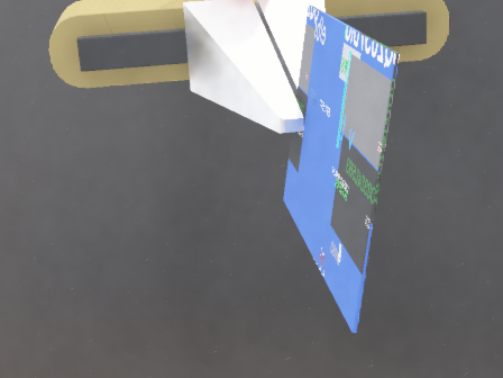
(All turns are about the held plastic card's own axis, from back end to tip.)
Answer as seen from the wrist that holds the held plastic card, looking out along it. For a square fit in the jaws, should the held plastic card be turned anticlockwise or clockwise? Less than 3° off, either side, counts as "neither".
Clockwise
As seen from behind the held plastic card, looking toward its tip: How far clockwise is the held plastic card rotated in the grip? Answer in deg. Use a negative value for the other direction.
-11
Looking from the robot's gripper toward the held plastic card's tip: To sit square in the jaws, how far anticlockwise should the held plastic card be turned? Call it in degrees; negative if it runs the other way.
-11
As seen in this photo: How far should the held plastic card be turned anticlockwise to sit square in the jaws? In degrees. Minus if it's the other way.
11
